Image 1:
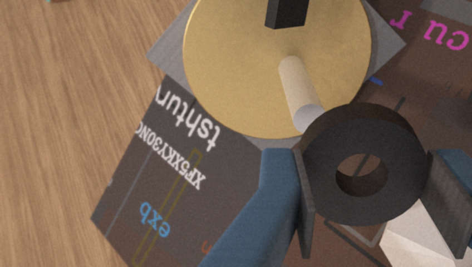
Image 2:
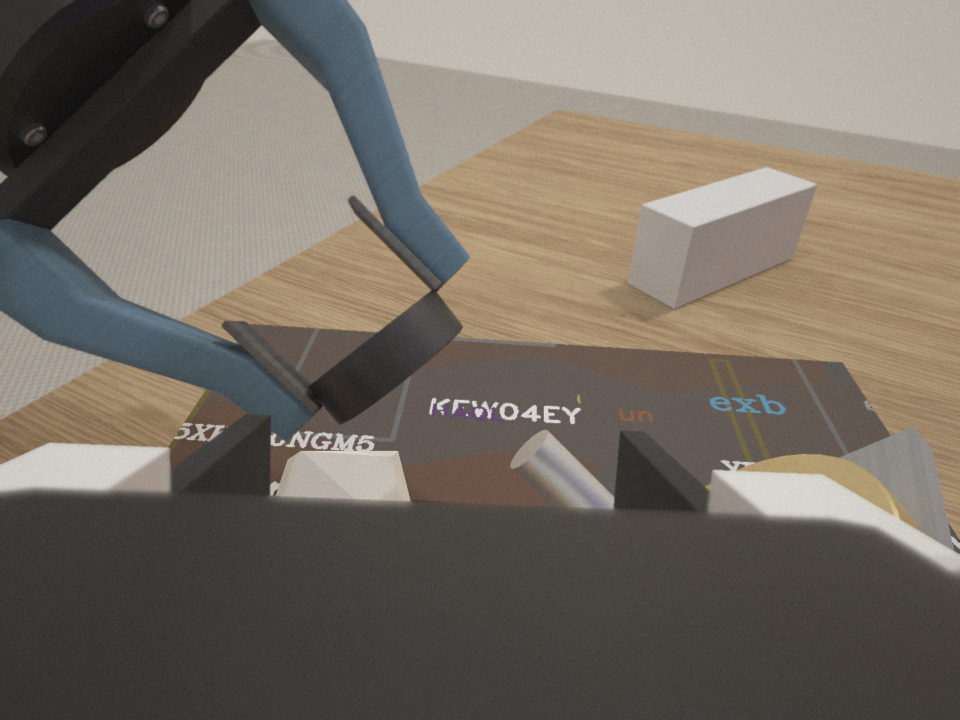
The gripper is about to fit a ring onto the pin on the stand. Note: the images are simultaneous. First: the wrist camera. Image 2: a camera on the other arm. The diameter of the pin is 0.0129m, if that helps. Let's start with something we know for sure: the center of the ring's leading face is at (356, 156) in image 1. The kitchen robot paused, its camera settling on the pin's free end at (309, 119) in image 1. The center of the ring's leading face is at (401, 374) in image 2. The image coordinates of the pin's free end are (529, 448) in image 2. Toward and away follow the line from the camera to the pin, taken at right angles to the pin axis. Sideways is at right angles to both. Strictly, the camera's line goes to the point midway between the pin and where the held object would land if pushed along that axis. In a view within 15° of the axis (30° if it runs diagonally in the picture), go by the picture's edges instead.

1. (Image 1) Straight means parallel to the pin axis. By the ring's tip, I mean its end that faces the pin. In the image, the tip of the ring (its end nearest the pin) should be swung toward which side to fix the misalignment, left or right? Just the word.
left
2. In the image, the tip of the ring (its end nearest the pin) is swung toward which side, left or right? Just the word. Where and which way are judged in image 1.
right
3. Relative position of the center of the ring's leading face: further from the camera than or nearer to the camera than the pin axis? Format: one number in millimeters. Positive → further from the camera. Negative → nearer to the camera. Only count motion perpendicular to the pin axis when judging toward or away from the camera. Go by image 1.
-0.4
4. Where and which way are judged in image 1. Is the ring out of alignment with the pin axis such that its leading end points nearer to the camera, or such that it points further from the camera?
further
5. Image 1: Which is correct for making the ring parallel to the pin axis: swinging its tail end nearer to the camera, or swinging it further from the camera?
further
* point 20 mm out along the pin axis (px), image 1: (319, 144)
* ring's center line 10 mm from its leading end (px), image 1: (361, 173)
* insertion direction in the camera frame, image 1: [-0.01, -0.47, 0.88]
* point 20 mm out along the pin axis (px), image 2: (471, 392)
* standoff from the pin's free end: 35.4 mm
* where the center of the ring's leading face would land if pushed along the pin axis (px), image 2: (507, 477)
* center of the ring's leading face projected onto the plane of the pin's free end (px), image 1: (333, 108)
